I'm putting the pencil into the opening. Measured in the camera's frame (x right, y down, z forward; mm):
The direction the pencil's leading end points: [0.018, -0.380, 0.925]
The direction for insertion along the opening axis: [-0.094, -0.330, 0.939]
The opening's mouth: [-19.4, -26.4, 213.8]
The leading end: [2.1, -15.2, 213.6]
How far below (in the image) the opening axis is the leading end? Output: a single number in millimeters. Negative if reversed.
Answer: 10.6

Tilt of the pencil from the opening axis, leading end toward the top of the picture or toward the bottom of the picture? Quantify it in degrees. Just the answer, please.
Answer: Up, 3.0°

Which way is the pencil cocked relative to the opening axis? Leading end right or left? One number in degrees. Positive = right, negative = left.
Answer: 6.4

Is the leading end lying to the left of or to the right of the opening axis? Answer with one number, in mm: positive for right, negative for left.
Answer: 21.1
